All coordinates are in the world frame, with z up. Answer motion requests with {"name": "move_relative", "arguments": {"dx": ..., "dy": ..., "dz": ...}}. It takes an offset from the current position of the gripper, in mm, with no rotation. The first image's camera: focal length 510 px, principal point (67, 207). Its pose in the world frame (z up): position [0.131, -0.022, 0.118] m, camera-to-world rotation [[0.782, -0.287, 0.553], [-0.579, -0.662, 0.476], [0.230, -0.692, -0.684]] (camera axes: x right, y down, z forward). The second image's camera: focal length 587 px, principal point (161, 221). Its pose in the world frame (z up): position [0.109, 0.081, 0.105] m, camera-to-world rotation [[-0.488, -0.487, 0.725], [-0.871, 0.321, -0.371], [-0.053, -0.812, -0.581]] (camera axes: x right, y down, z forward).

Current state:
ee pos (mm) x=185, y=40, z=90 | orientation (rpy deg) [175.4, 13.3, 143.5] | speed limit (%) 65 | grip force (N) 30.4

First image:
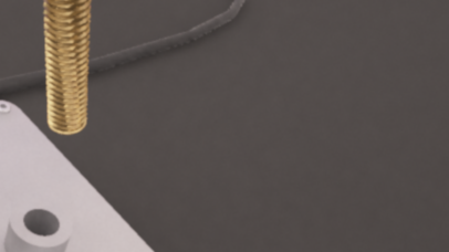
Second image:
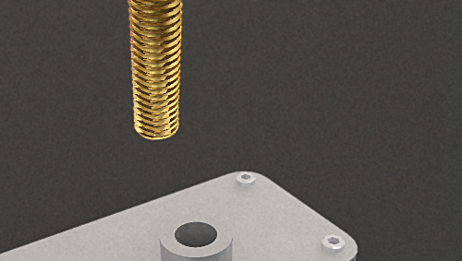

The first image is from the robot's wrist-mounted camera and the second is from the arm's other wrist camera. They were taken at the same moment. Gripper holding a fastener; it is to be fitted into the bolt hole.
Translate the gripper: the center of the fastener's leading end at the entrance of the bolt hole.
{"name": "move_relative", "arguments": {"dx": -4, "dy": -5, "dz": -23}}
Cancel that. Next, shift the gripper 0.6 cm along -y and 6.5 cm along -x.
{"name": "move_relative", "arguments": {"dx": -65, "dy": -6, "dz": 0}}
